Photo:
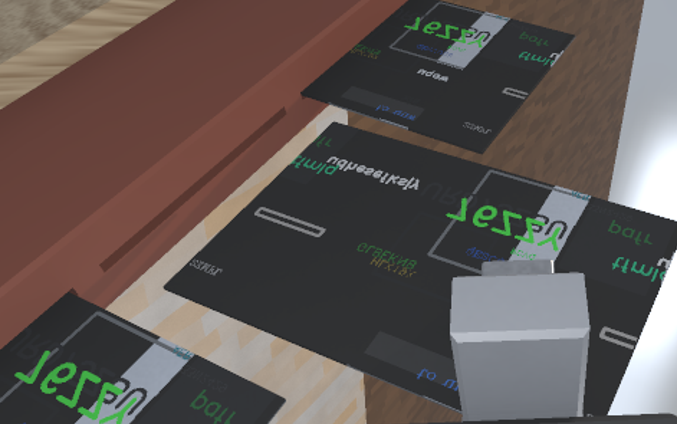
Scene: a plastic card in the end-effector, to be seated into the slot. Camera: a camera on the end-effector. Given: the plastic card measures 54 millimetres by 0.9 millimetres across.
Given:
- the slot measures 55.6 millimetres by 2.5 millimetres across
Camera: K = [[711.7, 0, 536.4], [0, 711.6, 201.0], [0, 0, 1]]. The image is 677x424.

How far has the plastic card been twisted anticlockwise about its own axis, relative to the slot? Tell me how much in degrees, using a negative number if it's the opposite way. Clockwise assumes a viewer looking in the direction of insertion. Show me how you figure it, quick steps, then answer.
Across its tip, its midline runs from [168, 282] to [329, 126]
Matched to the slot, that would run from [168, 282] to [329, 125]
So it's rolled about 0°
Answer: 0
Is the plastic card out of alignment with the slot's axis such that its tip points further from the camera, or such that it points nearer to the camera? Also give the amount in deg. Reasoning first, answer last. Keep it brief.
Tip at [257, 195]
50 mm back along its center line: [463, 266]
If it were straight, that would be at [461, 275]
The difference has a component of 1.6 px nearer to the camera
At about 1.9 px/mm, that's 1.6 / 1.9 = 0.8 mm
Its rear end leans asin(0.8 / 50) = 1° that way, so its tip points further from the camera
Answer: further, 1°
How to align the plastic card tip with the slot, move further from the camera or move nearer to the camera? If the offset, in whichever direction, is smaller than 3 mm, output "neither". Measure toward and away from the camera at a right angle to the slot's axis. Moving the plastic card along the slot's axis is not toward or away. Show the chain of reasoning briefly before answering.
Tip at [257, 195], slot at [203, 180]
Gap along the axis ≈ 16.2 mm
Pushed straight in, it lands at [200, 173]
Its miss has a component of 6.4 px nearer to the camera
Scale that way ≈ 3.3 px/mm
Offset = 6.4 / 3.3 = 1.9 mm
Answer: neither
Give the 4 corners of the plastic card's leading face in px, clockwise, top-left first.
[167, 281], [329, 124], [330, 127], [169, 284]
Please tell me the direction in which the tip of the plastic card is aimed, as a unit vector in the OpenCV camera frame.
[-0.91, -0.27, 0.31]
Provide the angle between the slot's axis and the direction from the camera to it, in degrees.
48°
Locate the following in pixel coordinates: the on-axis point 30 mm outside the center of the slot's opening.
[312, 223]
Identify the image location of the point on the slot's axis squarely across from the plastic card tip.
[260, 203]
